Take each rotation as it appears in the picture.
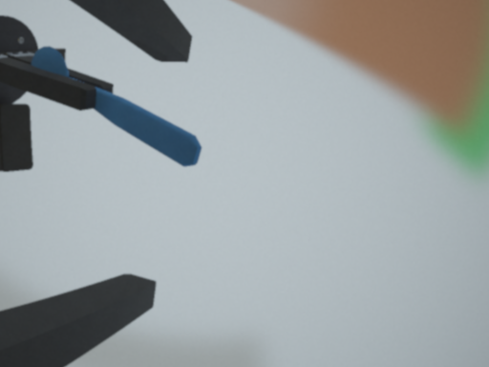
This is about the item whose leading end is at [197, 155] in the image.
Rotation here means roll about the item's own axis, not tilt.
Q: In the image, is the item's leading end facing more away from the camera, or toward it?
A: toward
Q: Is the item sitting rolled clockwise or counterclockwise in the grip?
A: clockwise
